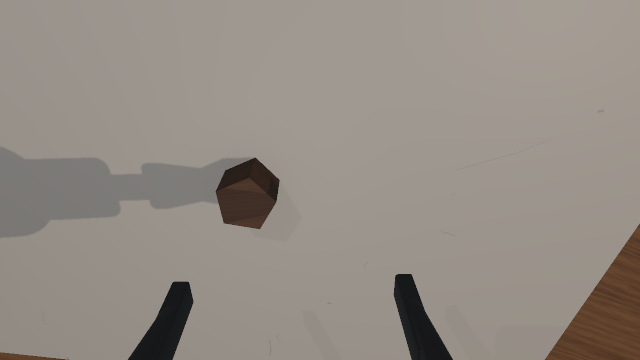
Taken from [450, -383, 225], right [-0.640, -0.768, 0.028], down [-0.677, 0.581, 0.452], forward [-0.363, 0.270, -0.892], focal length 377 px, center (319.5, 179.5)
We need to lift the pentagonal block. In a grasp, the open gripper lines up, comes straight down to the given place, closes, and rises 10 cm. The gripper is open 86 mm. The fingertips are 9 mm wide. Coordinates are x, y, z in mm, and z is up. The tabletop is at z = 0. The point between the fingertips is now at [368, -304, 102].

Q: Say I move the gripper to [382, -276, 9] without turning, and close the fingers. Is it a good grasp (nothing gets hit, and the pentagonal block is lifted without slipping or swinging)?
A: Yes

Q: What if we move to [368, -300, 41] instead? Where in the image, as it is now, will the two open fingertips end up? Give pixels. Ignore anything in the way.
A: [216, 218] and [366, 213]

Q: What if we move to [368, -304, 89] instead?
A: [199, 270] and [388, 264]

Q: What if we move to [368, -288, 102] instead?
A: [166, 310] and [362, 303]

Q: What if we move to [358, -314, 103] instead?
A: [223, 295] and [424, 288]

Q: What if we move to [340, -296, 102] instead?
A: [225, 335] and [413, 328]

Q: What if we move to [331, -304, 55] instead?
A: [263, 268] and [413, 263]

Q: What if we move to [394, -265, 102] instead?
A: [83, 302] and [285, 295]

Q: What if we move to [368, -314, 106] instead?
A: [205, 286] and [415, 279]
